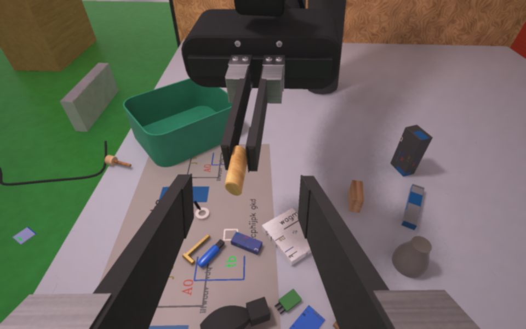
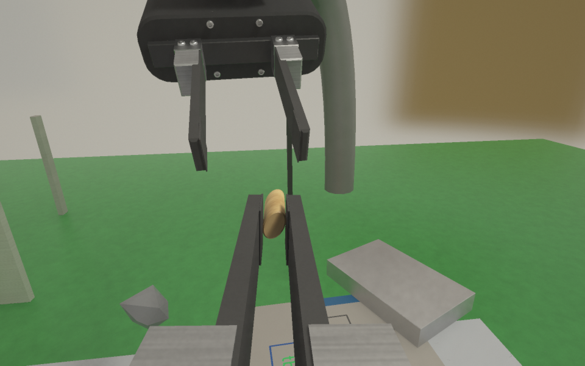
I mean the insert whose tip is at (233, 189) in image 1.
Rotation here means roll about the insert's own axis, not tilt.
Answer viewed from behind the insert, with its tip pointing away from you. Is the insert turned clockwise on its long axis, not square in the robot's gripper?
yes

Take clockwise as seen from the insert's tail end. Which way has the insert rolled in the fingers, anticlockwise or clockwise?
clockwise
